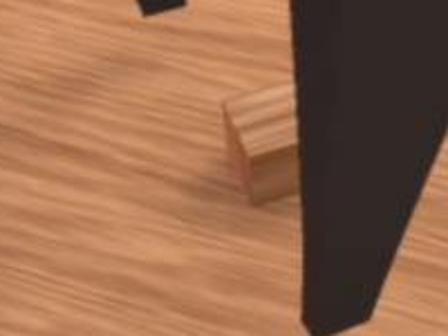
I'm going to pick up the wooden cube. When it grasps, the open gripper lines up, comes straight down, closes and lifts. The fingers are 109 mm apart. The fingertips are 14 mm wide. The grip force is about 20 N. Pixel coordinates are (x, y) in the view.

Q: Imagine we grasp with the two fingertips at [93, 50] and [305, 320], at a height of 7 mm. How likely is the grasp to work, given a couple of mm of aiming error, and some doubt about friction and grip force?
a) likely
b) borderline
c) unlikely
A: c
